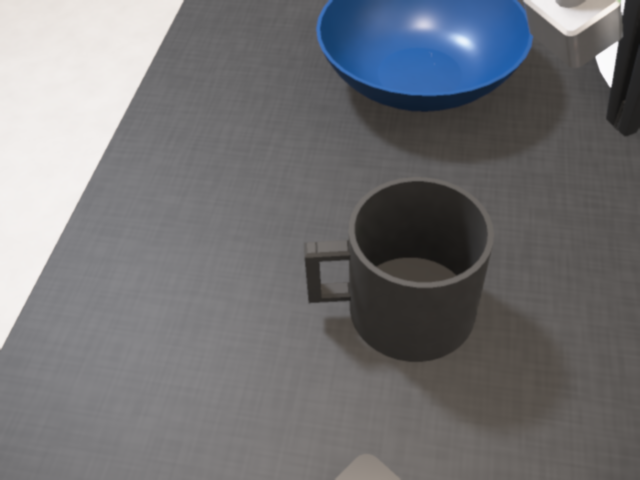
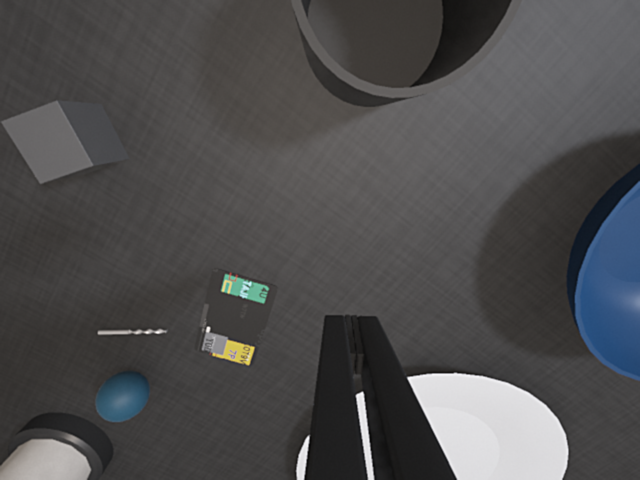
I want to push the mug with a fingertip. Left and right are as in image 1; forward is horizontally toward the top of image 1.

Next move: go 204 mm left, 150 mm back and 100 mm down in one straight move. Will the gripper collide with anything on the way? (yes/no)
yes
